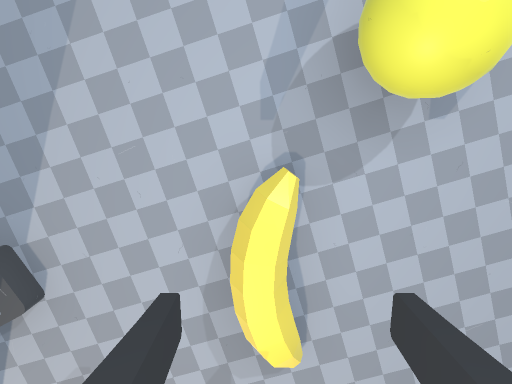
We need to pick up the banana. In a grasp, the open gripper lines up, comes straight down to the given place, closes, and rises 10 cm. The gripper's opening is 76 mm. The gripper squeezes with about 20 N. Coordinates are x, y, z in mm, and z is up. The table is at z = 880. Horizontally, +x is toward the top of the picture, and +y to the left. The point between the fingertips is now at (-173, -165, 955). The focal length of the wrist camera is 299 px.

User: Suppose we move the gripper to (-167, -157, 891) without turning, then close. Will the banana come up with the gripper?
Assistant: Yes

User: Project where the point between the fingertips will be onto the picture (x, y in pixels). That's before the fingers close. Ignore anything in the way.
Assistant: (260, 237)

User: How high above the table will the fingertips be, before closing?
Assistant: 11 mm

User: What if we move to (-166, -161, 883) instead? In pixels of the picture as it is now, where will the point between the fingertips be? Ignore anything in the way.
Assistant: (266, 231)

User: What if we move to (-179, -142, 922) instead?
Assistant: (229, 284)

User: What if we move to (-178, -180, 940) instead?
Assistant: (317, 303)

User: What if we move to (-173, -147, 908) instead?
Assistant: (242, 258)

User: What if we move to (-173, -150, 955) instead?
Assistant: (242, 313)

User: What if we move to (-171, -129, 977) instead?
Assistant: (168, 351)
